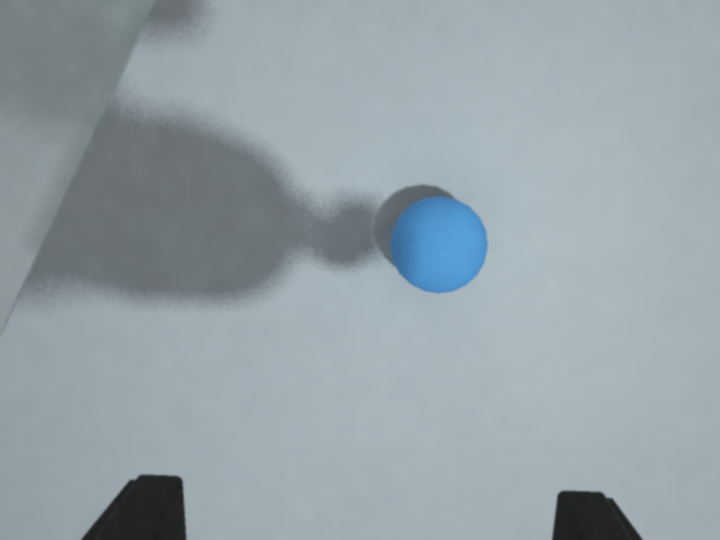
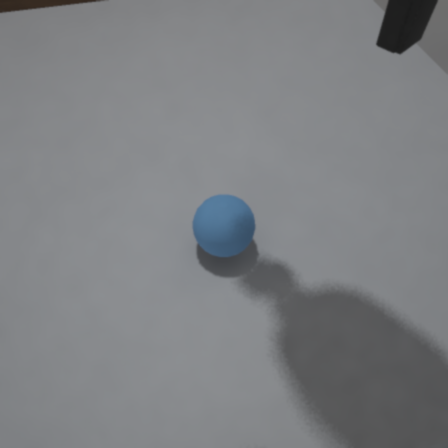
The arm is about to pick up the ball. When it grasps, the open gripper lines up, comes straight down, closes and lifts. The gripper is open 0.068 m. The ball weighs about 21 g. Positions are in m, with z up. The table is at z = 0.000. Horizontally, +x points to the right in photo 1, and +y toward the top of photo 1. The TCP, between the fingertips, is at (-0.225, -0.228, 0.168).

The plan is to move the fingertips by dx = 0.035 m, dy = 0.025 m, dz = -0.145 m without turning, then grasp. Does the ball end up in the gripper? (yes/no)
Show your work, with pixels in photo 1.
Open fingertips: (375, 237) and (538, 242)
Their height above the table: 0.023 m
Way in: clear.
The fingers overlap it by 0.018 m from their tips.
Width at the pads: 0.040 m
Once gripped, the pads press on it about 10° from head-on.
Weight: about 21 g
Center of mass: (438, 244), 0.003 m horizontally from the middle of where it's gripped
The pads can hold that.
Answer: yes

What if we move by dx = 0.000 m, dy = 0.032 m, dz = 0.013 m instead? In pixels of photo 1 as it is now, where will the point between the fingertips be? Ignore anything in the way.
(366, 399)
